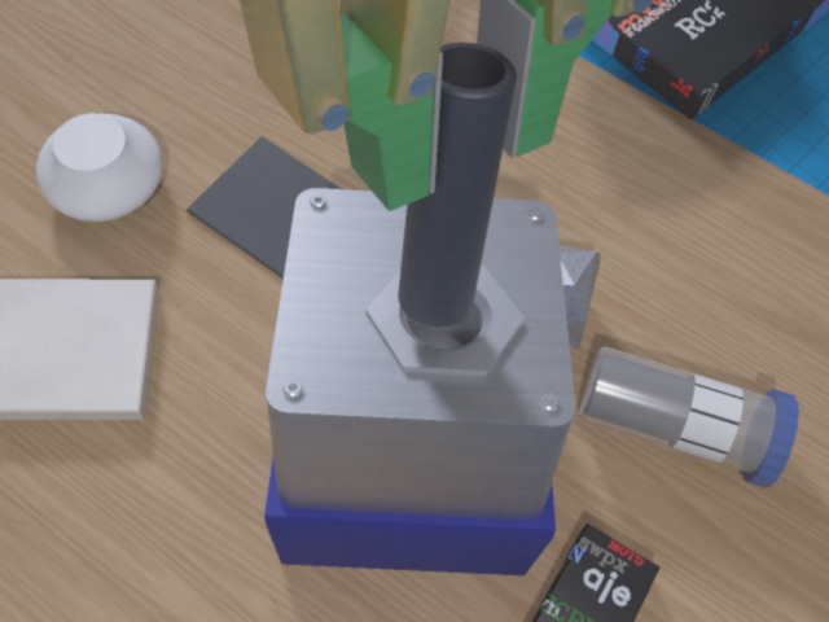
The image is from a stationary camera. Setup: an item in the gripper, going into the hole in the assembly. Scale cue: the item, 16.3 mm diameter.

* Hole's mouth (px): [445, 313]
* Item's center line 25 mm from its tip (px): [448, 210]
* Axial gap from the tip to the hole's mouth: 6.8 mm
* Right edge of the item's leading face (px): [473, 303]
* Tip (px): [435, 298]
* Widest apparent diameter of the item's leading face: 76 px
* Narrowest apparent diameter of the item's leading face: 55 px
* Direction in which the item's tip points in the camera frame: [-0.08, 0.67, 0.74]
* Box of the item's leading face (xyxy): [398, 271, 473, 326]
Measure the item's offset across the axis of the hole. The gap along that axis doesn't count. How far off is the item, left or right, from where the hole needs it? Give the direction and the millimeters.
2.5 mm left
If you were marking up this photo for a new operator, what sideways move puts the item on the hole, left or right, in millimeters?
Right, 2.5 mm
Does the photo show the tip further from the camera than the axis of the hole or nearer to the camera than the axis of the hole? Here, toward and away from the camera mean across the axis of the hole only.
Nearer
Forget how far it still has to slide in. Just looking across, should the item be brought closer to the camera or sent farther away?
farther away
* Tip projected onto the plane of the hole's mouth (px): [433, 318]
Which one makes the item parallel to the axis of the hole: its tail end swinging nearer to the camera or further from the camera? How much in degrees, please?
2.3° nearer
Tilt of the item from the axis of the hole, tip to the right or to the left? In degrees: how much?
1.4° left
